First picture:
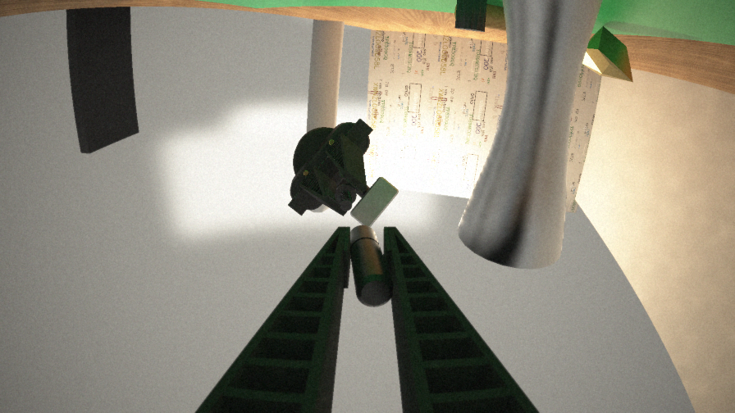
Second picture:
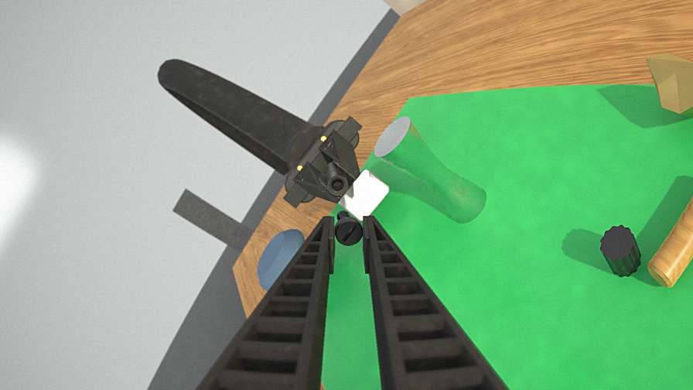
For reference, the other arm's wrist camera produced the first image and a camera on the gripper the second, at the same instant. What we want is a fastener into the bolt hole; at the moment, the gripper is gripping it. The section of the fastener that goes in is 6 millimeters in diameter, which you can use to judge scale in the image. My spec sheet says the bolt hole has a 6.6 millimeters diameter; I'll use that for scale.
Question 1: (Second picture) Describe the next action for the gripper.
Tilt the fastener's tail end 2.2° to the left, pivoting on its tip. Shift the fastener 7 mm toward the top of the picture. Then guide it straight in.
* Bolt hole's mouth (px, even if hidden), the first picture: x=362, y=238
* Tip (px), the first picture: x=346, y=205
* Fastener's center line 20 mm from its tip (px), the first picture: x=345, y=194
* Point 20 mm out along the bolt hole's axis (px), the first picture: x=358, y=222
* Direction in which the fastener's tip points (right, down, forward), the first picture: [0.07, 0.30, -0.95]
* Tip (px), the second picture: x=343, y=216
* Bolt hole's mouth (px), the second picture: x=337, y=185
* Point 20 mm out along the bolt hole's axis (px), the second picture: x=340, y=195
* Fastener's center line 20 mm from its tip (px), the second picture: x=348, y=231
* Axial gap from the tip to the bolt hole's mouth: 32 mm
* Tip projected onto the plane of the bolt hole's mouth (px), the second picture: x=338, y=197
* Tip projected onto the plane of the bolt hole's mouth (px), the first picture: x=349, y=227
